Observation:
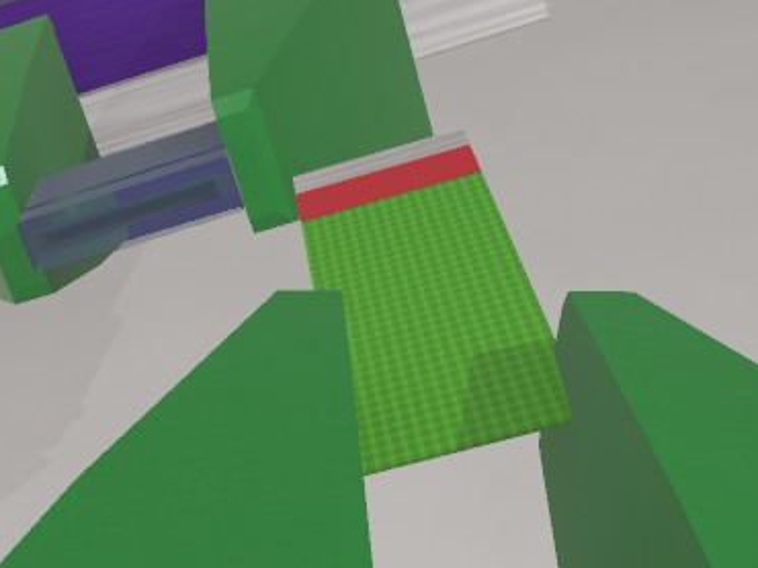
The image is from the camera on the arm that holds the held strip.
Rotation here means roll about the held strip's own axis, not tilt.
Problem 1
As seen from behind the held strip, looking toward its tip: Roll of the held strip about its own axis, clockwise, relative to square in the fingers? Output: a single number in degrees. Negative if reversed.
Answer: -16
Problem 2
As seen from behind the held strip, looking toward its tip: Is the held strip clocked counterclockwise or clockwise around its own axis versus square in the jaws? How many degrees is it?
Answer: counterclockwise, 16°
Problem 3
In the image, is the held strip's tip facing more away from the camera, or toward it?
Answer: away
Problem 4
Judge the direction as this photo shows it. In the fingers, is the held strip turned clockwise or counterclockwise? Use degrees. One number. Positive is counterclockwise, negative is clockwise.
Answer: 16
